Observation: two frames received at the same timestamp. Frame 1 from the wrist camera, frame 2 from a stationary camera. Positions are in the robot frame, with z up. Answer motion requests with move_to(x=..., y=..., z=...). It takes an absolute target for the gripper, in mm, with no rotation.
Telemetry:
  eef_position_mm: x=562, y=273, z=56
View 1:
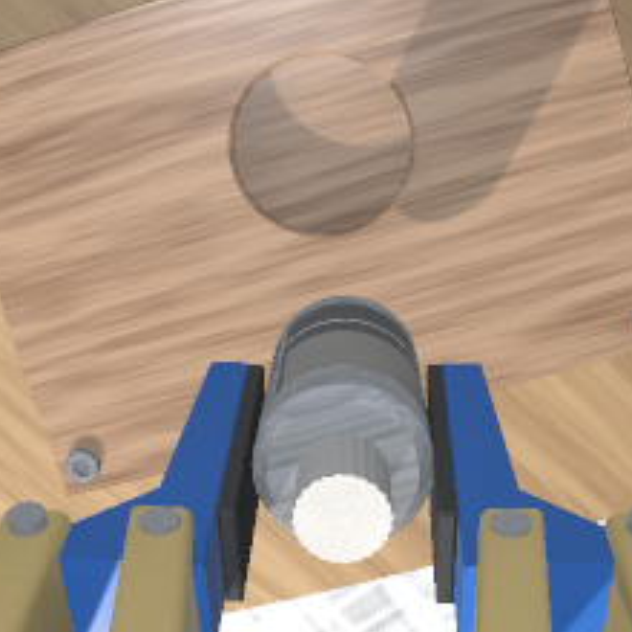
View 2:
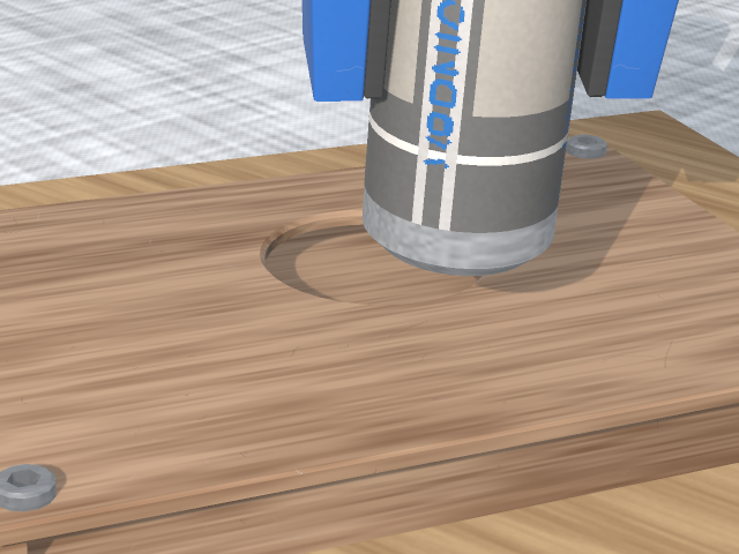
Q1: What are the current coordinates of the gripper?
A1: x=562, y=273, z=56
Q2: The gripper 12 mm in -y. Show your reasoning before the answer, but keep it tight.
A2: Now at x=562, y=273, z=56
Move by x=0, y=-12, z=0
x: 562 + 0 = 562
y: 273 - 12 = 261
z: 56 + 0 = 56
Answer: move_to(x=562, y=261, z=56)
